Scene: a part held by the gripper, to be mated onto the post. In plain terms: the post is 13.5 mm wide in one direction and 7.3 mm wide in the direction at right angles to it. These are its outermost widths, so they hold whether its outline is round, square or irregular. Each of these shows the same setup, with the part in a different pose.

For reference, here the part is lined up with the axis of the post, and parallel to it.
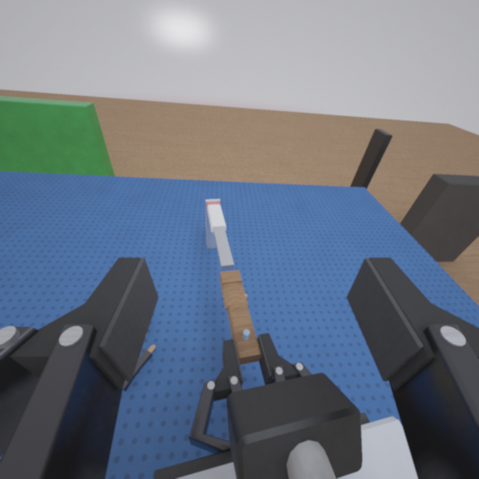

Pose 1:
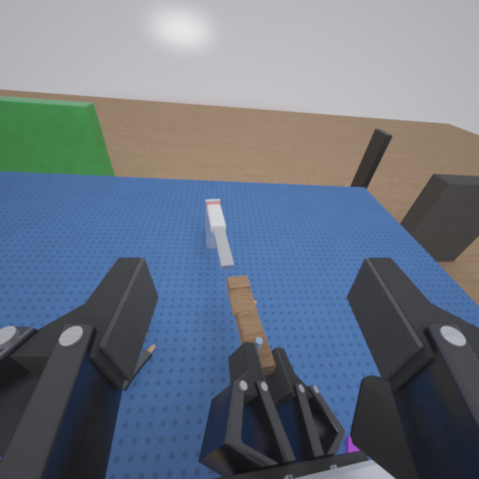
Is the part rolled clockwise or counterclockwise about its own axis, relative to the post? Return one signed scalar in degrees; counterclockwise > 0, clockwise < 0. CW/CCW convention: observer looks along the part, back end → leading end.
-1.9
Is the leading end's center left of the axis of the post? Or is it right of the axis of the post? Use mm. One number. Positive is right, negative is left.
5
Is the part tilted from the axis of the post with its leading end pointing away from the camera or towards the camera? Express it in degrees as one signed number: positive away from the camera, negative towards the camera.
3.7
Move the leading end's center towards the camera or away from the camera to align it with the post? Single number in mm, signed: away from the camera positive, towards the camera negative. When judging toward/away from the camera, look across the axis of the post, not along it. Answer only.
6
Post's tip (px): (227, 267)
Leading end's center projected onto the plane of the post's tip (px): (231, 262)

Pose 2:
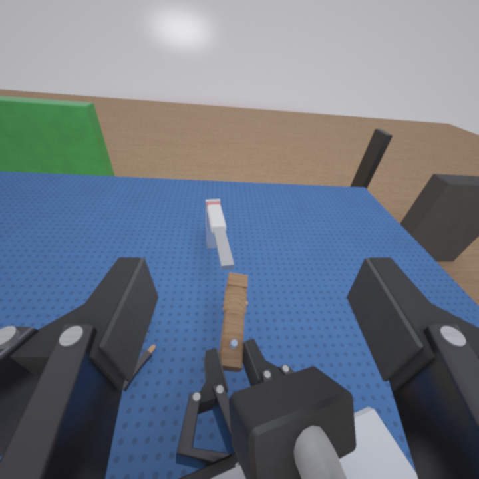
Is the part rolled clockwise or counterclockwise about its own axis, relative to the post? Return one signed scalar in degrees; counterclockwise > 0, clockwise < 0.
-6.1
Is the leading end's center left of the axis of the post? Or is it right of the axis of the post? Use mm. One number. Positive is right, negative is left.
7
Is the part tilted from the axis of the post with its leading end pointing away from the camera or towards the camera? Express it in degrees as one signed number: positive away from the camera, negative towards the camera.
-2.4
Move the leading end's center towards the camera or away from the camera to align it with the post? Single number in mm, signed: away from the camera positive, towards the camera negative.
-1
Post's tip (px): (227, 267)
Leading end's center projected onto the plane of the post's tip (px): (234, 266)

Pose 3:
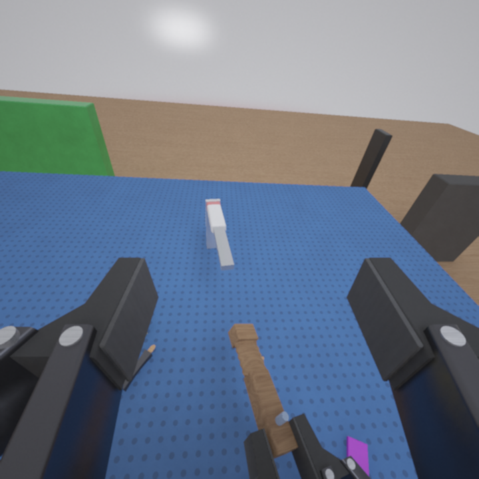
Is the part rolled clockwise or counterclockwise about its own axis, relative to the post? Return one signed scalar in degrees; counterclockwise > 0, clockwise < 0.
-24.3
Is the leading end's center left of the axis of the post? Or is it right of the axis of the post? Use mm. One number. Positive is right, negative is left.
-1
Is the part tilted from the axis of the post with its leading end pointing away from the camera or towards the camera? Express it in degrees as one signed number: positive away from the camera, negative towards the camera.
0.1
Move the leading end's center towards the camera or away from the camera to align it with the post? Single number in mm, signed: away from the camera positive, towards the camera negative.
-5
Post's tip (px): (227, 267)
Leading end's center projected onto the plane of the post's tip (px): (227, 270)
